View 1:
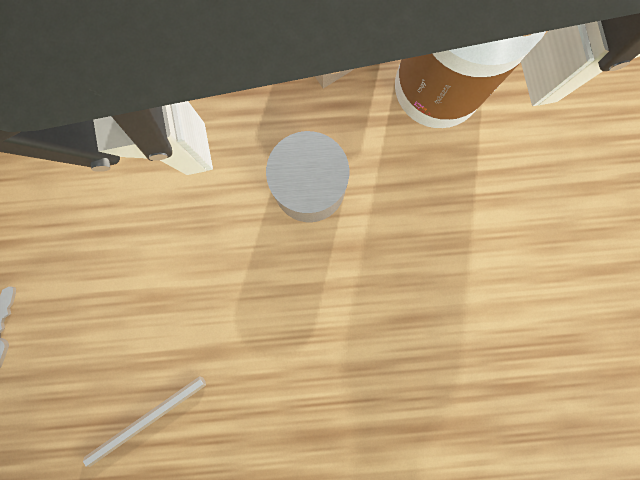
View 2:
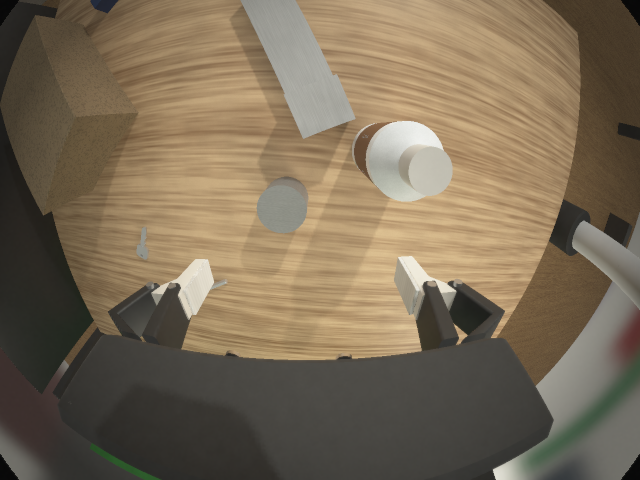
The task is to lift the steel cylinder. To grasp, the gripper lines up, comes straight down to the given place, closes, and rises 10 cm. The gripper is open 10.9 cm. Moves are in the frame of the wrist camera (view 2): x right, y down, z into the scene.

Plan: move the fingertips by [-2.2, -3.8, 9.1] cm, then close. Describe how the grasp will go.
It's held firmly, and lifts cleanly.

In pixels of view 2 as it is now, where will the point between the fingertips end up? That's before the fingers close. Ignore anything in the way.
[285, 218]
